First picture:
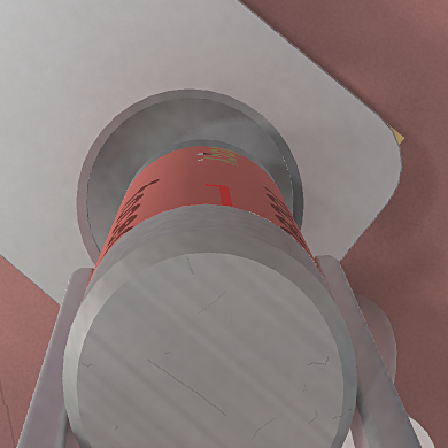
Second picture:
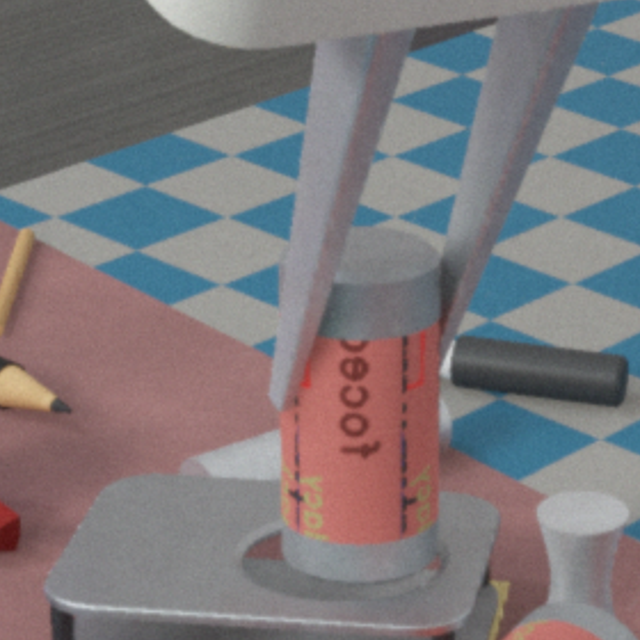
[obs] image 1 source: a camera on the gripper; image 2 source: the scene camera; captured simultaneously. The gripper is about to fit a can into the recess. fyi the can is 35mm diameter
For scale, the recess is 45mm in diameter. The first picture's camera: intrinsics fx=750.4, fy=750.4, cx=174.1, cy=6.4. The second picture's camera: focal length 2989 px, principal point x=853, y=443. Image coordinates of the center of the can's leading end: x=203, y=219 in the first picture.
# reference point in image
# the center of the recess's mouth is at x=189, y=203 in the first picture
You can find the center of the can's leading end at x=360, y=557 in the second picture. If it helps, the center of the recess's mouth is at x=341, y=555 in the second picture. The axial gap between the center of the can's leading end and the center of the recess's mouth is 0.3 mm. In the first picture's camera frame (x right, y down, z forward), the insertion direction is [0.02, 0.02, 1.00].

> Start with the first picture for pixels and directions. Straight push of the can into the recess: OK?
Yes. It's lined up and straight, so push it straight in.

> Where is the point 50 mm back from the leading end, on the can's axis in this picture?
x=206, y=308

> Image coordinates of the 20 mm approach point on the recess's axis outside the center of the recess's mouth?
x=189, y=228

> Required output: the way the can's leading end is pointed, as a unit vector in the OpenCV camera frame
[0.03, 0.02, 1.00]

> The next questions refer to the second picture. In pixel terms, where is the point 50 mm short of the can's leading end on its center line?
x=360, y=351

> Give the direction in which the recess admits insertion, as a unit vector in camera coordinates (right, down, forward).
[-0.07, 0.92, 0.37]

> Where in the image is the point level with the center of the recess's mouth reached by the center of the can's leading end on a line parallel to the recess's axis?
x=360, y=558

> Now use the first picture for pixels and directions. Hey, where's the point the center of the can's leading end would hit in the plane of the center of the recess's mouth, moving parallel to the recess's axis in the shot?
x=202, y=219

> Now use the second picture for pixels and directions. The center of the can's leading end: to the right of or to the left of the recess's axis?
Right

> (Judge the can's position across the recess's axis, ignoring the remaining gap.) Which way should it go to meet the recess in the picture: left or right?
Left
